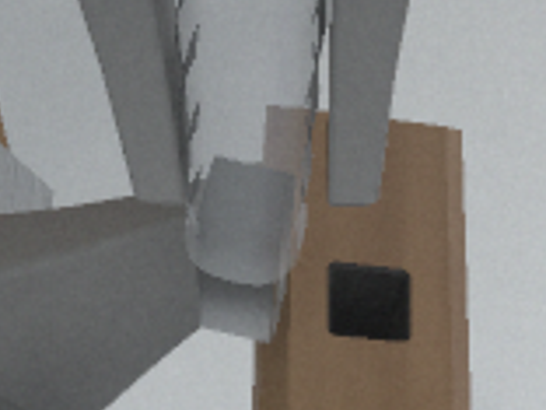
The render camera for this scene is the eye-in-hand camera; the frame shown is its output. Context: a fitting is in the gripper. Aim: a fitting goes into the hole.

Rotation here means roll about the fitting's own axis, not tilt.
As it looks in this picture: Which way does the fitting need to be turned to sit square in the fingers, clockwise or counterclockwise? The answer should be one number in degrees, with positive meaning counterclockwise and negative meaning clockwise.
+10
